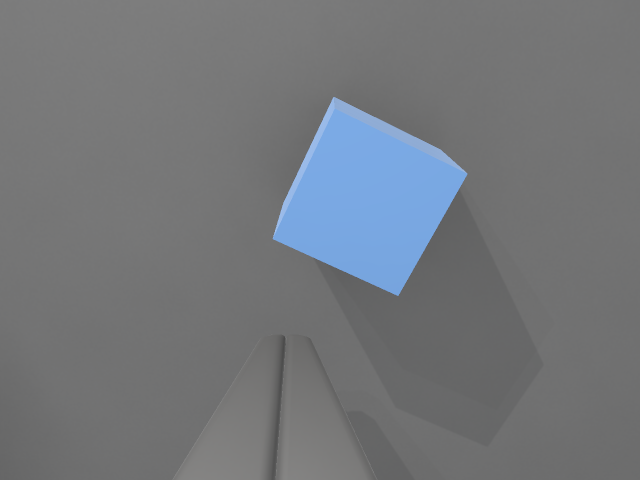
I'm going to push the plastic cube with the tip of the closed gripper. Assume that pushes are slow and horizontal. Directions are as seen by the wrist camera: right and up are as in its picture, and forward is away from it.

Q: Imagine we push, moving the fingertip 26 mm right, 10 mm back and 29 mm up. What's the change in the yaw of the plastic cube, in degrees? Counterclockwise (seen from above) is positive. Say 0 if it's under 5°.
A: 44
